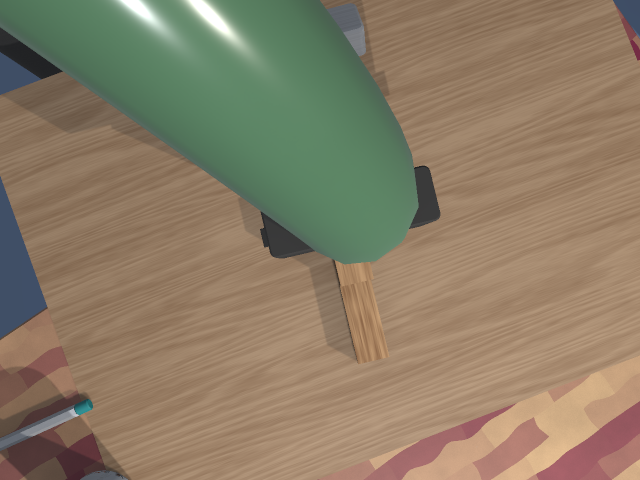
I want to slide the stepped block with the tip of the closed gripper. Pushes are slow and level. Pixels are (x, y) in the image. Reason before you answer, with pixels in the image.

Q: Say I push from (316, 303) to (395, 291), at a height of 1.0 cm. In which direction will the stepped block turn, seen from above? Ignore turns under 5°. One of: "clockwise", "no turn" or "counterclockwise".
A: Center of mass: (357, 289)
Looking along the push, its line passes 0.7 cm right of the center of mass.
Pushing on the right turns it counterclockwise.
Answer: counterclockwise
